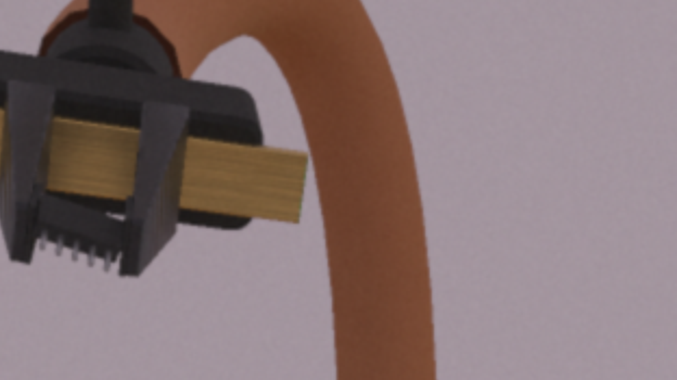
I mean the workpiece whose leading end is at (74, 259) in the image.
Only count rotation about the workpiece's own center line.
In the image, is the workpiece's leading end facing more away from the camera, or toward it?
toward
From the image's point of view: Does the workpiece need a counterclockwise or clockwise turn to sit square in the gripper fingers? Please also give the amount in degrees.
13 deg counterclockwise
